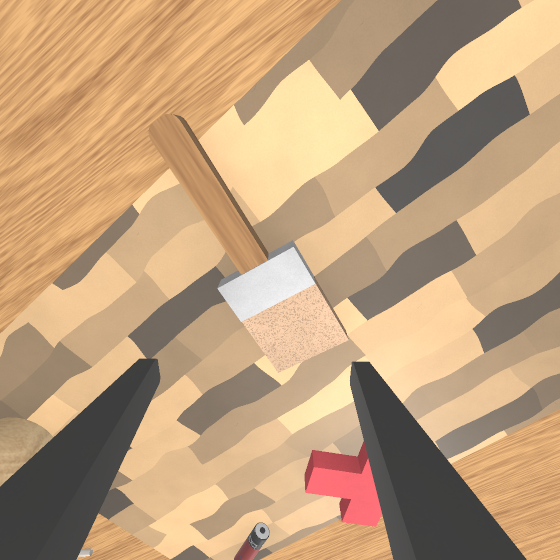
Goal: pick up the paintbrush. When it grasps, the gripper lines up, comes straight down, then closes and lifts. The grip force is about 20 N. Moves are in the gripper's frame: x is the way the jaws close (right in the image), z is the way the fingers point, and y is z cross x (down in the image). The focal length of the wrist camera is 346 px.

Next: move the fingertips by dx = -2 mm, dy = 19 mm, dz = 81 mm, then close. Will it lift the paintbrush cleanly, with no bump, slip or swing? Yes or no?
No
